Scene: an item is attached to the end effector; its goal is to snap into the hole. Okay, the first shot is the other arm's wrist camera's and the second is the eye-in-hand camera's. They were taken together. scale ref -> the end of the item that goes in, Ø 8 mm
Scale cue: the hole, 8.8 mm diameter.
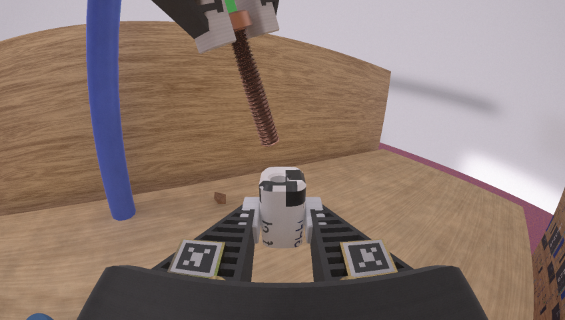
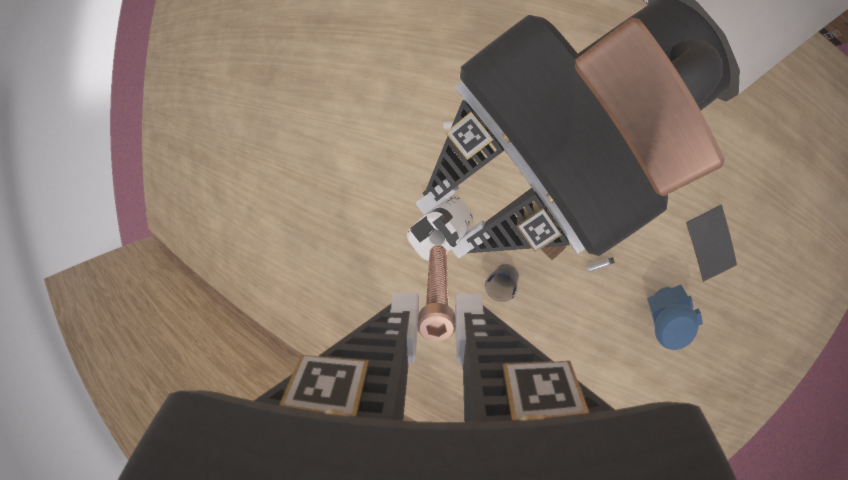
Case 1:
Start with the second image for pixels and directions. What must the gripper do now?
Tilt the item's rear end 18° to the left and 3° toward the top of the picture, pivoting on its tip. Shift the item 8 mm to the left and 2 mm toward the bottom of the picture. Then push it straight in.
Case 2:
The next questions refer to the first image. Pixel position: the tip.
x=270, y=142
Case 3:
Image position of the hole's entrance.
x=279, y=177
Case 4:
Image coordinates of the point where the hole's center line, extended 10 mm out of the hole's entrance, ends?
x=279, y=156
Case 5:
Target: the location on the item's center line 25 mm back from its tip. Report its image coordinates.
x=252, y=83
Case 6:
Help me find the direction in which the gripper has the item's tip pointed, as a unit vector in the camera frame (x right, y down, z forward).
[0.25, 0.82, 0.51]
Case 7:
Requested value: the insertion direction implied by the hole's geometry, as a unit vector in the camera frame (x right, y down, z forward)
[0.00, 0.94, 0.33]
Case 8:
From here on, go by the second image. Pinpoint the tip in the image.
x=438, y=252
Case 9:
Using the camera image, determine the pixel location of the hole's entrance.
x=436, y=238
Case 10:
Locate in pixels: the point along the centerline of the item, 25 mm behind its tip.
x=437, y=283
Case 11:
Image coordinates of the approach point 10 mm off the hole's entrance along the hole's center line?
x=429, y=246
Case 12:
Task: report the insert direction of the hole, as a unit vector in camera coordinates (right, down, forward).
[0.36, -0.38, 0.85]
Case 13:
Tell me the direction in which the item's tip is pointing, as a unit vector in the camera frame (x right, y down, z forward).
[0.05, -0.45, 0.89]
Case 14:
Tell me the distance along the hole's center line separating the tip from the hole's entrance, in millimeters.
19
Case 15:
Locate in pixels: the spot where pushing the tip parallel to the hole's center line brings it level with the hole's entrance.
x=450, y=236
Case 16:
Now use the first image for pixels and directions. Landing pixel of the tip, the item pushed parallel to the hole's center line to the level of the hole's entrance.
x=271, y=183
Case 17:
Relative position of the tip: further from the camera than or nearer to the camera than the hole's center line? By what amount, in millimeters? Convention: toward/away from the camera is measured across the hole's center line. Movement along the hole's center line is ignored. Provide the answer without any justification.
7 mm nearer
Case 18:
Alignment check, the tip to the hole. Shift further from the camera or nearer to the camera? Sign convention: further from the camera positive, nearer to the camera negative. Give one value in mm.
7
